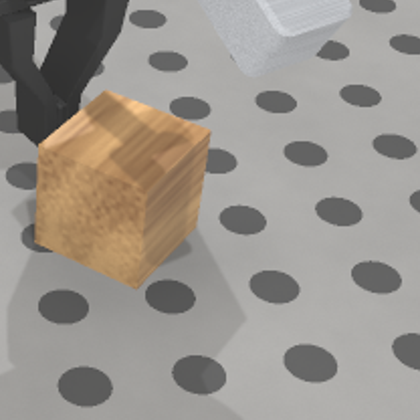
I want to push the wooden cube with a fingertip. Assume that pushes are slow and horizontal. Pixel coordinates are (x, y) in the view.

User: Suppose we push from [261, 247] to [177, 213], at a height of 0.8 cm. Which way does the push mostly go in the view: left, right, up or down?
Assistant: left

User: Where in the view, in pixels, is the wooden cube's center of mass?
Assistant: [120, 187]

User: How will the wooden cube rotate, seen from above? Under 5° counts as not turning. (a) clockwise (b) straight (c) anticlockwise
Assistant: c
